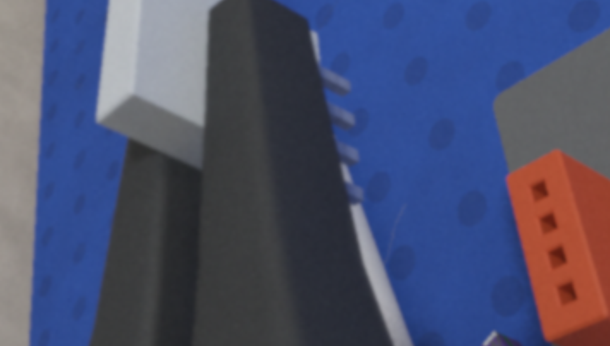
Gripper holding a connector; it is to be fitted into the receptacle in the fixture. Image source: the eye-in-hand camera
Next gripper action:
It's lined up and straight, so push it straight in.

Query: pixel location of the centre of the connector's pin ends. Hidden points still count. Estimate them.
(351, 140)

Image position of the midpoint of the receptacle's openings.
(551, 239)

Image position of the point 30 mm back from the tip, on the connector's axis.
(149, 38)

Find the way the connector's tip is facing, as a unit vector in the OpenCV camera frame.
[0.77, 0.45, 0.44]

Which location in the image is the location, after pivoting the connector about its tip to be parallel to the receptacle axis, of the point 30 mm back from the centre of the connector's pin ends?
(149, 38)

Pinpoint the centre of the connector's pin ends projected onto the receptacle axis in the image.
(351, 138)

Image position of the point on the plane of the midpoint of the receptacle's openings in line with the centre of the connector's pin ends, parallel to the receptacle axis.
(551, 242)
